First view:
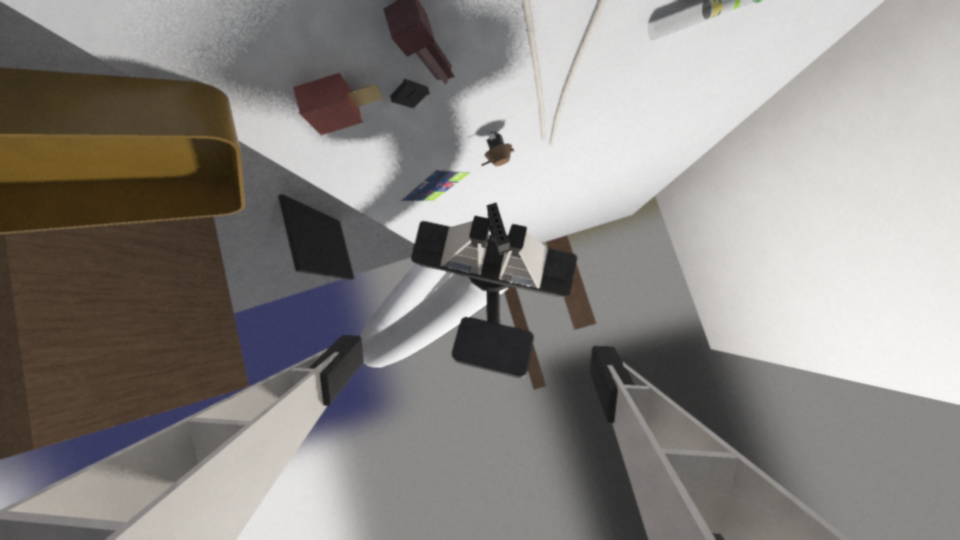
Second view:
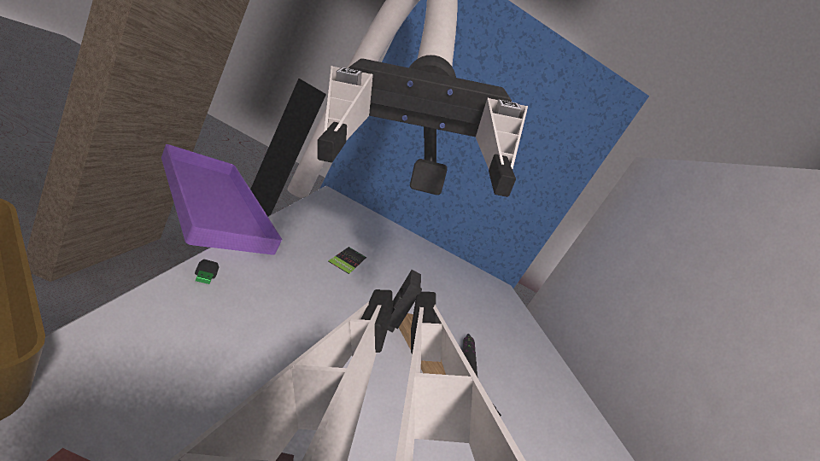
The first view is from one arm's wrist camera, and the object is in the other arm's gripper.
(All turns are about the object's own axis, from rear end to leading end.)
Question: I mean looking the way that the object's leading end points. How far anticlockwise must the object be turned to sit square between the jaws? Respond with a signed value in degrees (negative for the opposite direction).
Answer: +29

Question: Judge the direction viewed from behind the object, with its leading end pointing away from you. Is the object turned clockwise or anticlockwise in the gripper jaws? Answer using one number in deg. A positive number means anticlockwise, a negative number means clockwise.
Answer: -29
